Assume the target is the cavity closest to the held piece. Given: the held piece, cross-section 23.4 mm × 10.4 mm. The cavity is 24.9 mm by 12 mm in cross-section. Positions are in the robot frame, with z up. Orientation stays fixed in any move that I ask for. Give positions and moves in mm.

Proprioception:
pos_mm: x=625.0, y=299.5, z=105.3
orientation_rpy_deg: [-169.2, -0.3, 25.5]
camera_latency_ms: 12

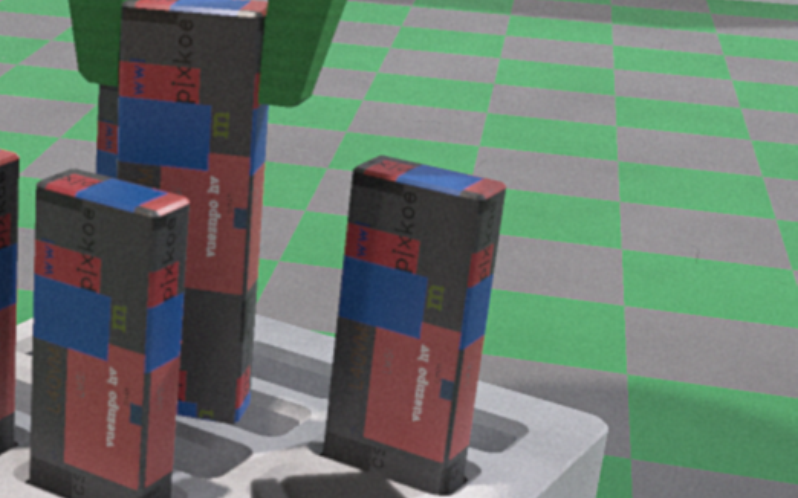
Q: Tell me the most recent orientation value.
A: [-169.2, -0.3, 25.5]
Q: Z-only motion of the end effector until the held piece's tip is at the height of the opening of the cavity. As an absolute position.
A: x=625.0, y=299.5, z=99.5
